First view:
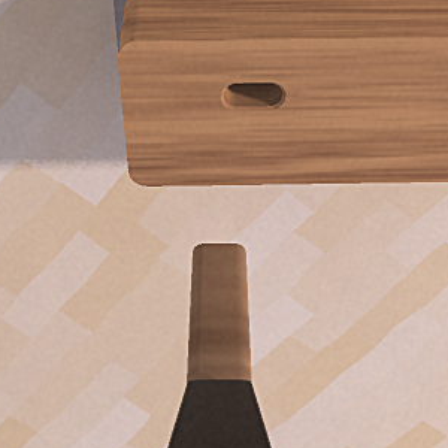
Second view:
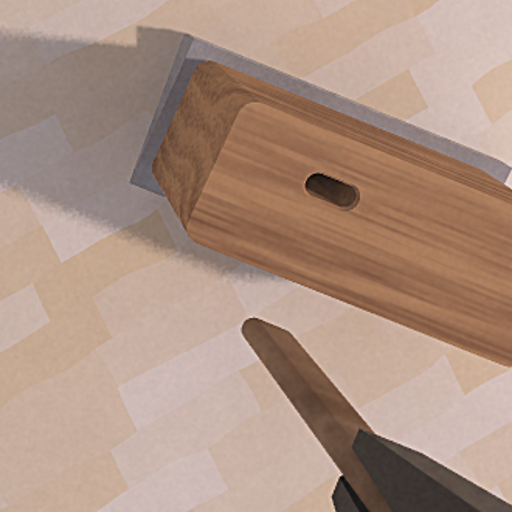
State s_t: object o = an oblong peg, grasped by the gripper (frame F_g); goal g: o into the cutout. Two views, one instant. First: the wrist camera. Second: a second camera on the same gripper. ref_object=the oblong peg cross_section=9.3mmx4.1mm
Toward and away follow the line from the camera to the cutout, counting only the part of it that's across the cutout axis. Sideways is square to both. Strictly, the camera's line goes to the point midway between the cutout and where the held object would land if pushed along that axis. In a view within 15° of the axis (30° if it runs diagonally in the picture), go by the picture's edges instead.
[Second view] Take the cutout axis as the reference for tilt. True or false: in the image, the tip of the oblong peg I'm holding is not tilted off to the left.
False
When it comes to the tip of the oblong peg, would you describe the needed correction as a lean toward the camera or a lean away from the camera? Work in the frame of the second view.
Toward
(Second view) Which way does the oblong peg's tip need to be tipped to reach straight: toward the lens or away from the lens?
Toward the lens, by 4°.
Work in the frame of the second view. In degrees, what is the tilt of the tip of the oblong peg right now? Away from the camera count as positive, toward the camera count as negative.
+4°
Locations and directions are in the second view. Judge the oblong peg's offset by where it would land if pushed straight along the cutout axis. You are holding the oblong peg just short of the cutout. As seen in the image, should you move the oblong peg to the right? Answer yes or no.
Yes
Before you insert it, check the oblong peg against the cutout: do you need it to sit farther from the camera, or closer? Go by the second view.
Closer
